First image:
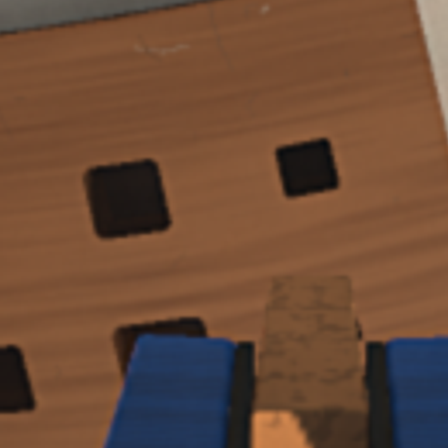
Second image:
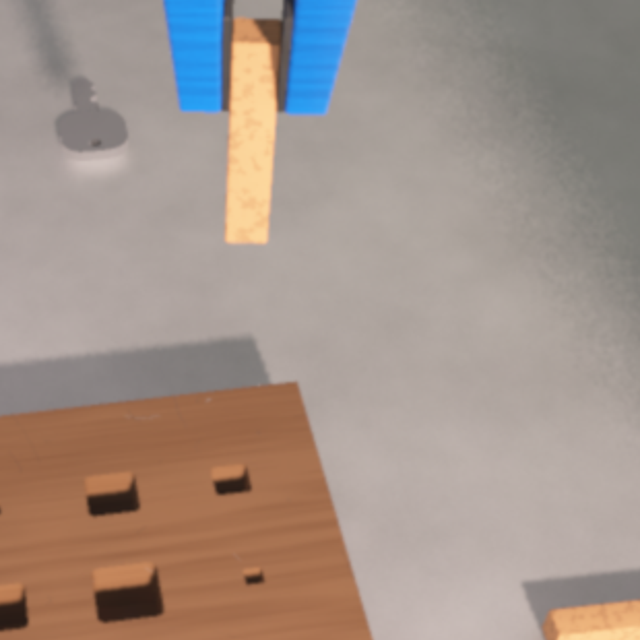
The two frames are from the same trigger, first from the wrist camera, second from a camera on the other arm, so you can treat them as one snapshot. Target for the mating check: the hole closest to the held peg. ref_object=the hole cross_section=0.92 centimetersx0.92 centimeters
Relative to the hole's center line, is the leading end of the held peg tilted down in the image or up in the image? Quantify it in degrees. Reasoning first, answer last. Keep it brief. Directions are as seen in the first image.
Leading end at (310, 312)
30 mm back along its center line: (310, 412)
If it were straight, that would be at (311, 417)
The difference has a component of 4.8 px up in the image
At about 11.14 px/mm, that's 4.8 / 11.14 = 0.4 mm
Its tail end leans asin(0.4 / 30) = 1° that way, so its leading end points down in the image
=> down, 1°
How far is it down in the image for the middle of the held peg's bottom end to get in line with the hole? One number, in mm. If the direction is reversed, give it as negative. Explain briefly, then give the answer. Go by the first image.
Leading end at (310, 312), hole at (307, 168)
Gap along the axis ≈ 76.6 mm
Pushed straight in, it lands at (308, 179)
Its miss has a component of 11.5 px down in the image
Scale that way ≈ 5.81 px/mm
Offset = 11.5 / 5.81 = 2.0 mm
=> -2.0
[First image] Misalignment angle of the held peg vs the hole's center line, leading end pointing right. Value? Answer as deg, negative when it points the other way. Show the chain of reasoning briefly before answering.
Leading end at (310, 312)
30 mm back along its center line: (310, 412)
If it were straight, that would be at (311, 417)
The difference has a component of 1.1 px left
At about 13.32 px/mm, that's 1.1 / 13.32 = 0.1 mm
Its tail end leans asin(0.1 / 30) = 0° that way
=> 0
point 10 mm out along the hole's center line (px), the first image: (307, 179)
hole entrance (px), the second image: (231, 479)
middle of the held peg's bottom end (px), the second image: (246, 230)
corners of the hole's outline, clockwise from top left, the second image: (209, 467), (246, 463), (253, 491), (216, 496)
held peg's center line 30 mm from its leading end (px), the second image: (254, 85)
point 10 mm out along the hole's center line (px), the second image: (232, 452)
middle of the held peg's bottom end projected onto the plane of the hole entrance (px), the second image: (232, 485)
